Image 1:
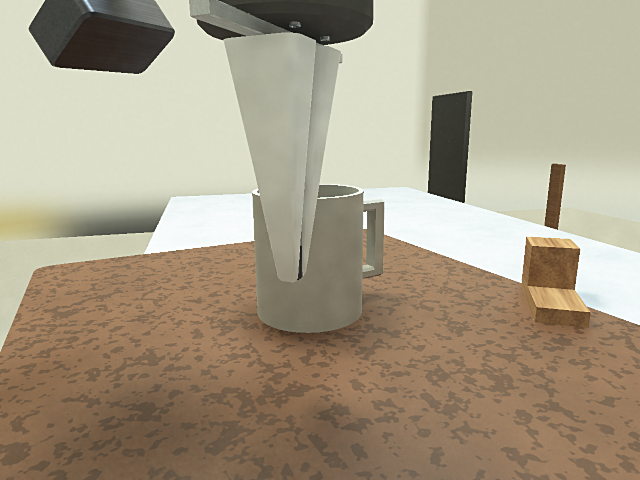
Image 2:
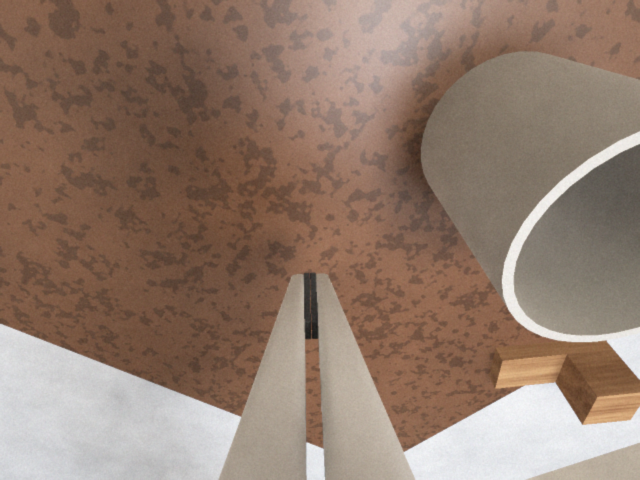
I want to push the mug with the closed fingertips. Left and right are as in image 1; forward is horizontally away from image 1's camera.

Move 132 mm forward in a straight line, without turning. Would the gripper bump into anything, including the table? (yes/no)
yes
